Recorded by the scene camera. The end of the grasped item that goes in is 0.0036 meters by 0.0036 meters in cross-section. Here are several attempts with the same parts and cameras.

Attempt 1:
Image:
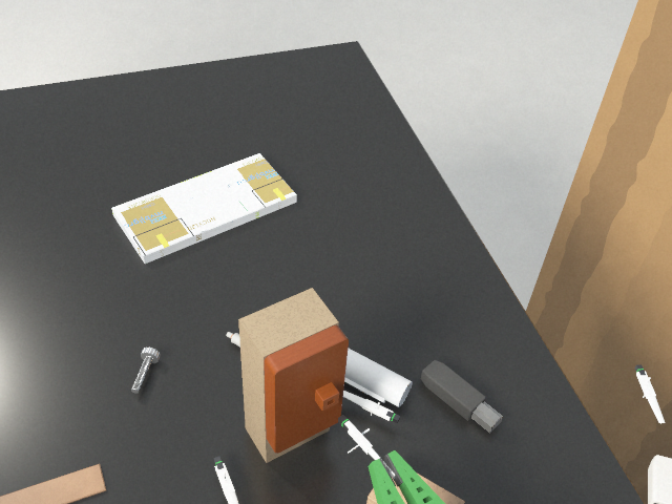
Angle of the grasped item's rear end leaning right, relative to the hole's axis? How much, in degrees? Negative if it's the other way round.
7

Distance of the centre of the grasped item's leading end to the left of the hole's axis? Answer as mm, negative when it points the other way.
1

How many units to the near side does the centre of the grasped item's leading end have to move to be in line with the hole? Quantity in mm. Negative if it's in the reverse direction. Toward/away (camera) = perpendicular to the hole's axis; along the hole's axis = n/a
-1

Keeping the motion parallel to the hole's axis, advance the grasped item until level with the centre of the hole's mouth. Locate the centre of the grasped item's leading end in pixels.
(329, 402)

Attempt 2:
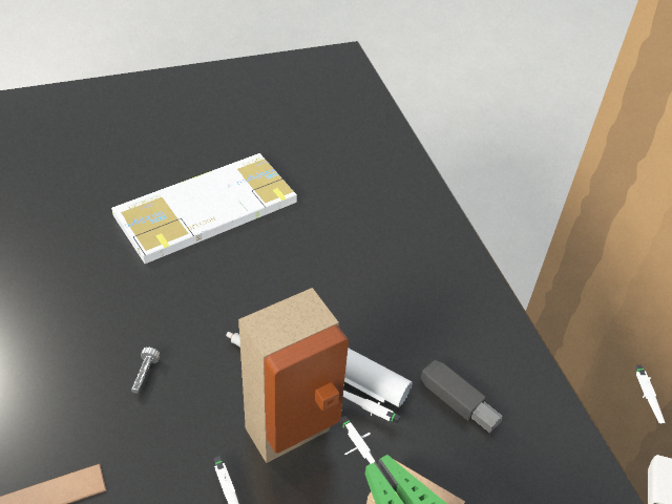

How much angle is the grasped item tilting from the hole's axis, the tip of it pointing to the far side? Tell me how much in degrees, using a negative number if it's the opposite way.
0

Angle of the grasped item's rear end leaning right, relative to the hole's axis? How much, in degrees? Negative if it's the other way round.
0

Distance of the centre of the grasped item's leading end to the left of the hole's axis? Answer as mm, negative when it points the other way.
0

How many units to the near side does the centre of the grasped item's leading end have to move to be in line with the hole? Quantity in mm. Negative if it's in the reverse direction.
0

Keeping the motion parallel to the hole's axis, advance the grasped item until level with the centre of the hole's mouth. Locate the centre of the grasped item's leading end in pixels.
(331, 402)
